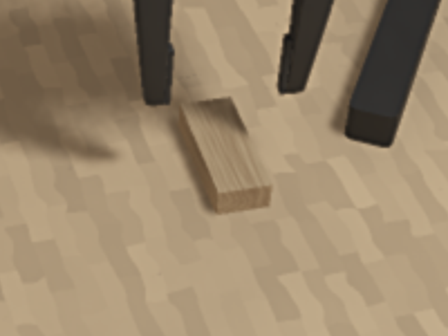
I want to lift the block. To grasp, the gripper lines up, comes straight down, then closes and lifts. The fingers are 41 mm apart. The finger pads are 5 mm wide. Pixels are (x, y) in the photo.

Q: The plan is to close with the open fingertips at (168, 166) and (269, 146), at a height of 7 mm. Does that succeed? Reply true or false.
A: true
